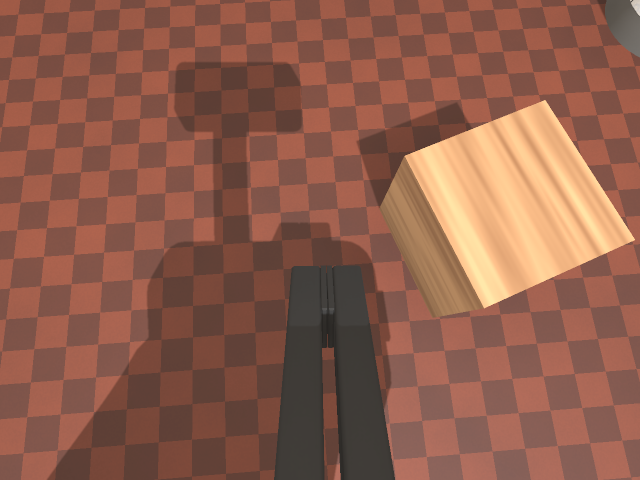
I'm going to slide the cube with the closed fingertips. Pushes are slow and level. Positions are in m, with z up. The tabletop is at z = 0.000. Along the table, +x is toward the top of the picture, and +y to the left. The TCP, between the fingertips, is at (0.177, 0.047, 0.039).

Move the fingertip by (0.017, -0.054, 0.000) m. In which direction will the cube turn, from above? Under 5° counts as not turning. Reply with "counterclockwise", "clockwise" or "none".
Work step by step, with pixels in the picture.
The push goes from (326, 283) to (483, 234).
In the picture, it goes mostly right.
The center of mass is at (482, 221). Projected to the push's height, it's at (497, 210).
The push's line passes below the center of mass.
Pushing right, below the center of mass, turns it counterclockwise.
Answer: counterclockwise

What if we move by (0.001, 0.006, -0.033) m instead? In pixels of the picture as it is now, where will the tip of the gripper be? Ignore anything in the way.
(309, 292)

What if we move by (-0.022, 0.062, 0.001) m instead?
(129, 354)

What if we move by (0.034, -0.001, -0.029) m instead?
(325, 212)

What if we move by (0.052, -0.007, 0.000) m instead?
(345, 141)

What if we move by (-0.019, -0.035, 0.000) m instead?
(434, 343)

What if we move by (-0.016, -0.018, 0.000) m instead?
(381, 333)
